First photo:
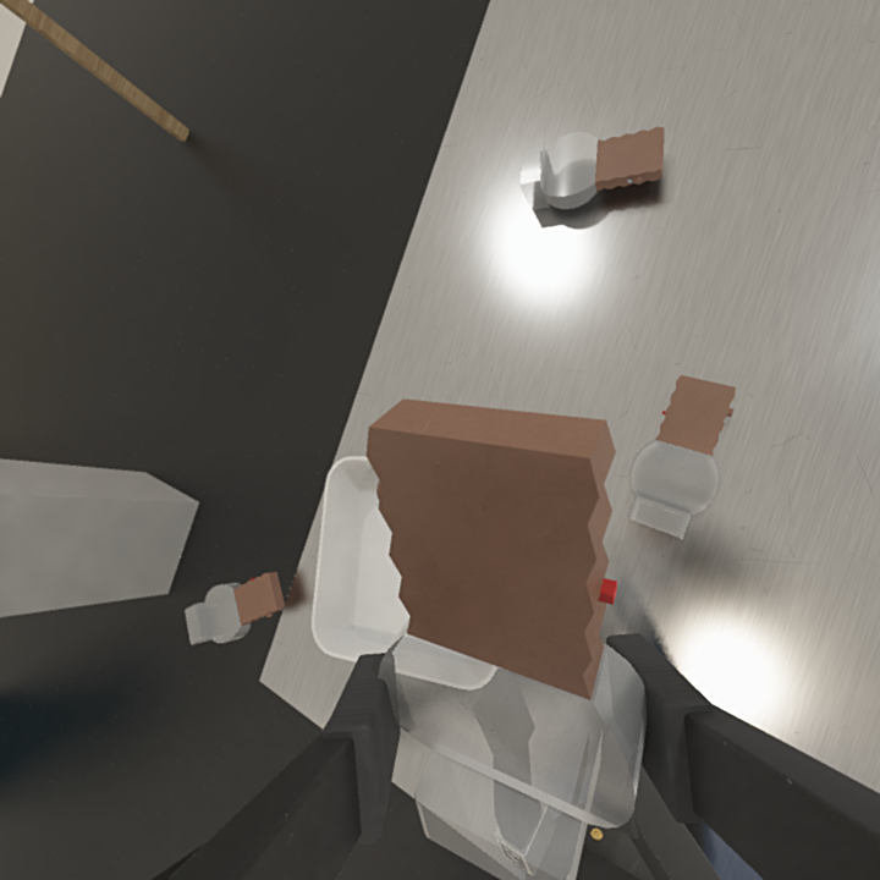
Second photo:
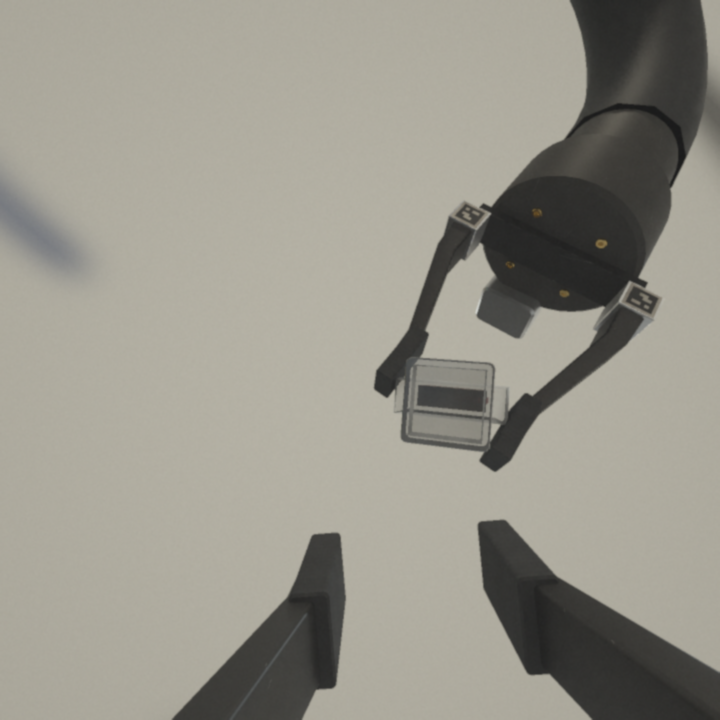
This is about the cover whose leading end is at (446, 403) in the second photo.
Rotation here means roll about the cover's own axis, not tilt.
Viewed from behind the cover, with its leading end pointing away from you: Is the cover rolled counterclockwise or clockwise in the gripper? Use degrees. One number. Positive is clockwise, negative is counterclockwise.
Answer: 28
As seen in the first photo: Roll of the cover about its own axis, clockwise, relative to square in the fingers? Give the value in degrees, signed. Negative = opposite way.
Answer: 28
